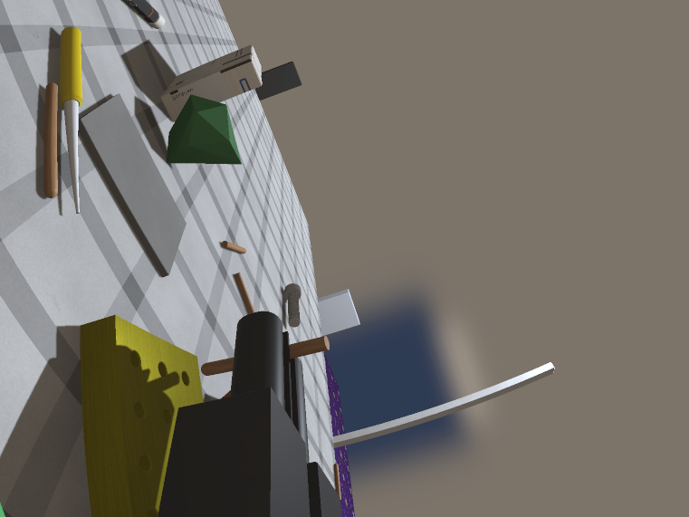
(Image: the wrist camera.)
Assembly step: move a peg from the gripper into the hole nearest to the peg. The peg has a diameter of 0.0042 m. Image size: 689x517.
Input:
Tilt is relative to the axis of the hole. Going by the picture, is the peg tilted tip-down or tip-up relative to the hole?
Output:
tip-up
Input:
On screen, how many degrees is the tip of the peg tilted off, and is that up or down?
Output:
2°, up
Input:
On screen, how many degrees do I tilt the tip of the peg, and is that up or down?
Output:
2°, down
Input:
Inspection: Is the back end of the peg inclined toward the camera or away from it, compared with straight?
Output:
The back end is inclined 9° toward the camera.
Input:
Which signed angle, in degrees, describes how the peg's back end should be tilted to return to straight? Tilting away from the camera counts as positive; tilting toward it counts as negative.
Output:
+9°
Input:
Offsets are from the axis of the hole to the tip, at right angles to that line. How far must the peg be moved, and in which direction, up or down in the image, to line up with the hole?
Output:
1.3 mm down
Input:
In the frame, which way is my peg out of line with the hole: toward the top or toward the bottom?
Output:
top
